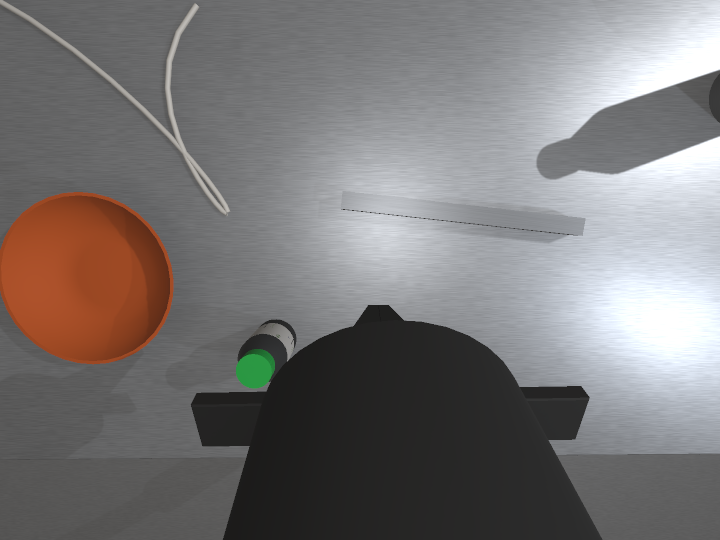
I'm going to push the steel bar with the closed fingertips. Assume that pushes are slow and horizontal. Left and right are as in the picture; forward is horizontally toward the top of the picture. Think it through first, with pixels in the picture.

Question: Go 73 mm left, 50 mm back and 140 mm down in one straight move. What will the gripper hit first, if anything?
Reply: Path of the gripper's tip: (378, 309) to (283, 330)
Height above the table: 191 mm to 51 mm
After 156 mm, a finger hits the bottle at (263, 356).
Answer: The bottle
